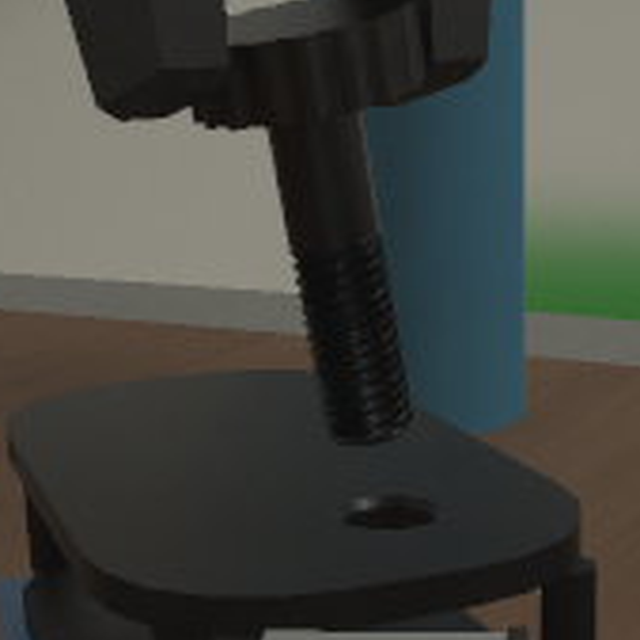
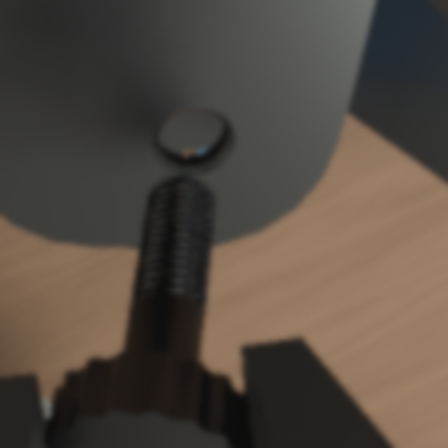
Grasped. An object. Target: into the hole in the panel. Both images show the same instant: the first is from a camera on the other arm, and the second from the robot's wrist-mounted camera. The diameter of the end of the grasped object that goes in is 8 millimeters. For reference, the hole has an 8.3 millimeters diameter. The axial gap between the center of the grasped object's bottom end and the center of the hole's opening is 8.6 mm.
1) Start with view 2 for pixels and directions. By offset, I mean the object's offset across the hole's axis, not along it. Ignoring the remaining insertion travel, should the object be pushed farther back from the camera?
No.
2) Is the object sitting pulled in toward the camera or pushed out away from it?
Pushed out away from the camera, 1.1 mm.
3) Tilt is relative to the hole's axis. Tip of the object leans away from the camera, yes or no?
No
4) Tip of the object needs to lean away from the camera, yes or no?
Yes
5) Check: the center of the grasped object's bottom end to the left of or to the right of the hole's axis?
left
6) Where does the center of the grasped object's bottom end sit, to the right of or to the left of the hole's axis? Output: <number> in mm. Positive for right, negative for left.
-2.8
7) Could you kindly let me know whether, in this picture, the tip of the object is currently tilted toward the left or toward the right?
The tip is tilted toward the right.
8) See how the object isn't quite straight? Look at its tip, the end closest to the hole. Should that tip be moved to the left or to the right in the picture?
Left
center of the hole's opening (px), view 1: (388, 512)
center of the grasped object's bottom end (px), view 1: (370, 427)
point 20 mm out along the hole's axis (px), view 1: (384, 291)
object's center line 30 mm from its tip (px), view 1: (308, 91)
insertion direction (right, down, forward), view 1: [-0.02, 0.96, 0.28]
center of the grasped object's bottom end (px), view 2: (182, 199)
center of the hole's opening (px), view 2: (193, 142)
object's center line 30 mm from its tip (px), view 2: (152, 418)
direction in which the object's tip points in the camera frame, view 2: [0.14, -0.67, 0.73]
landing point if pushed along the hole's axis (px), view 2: (172, 155)
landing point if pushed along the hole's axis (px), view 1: (372, 521)
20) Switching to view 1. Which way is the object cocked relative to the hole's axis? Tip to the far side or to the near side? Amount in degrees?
far side, 10 deg
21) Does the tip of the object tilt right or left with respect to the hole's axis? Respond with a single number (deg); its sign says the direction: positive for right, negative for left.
+9
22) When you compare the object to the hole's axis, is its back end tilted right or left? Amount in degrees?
left, 9 deg
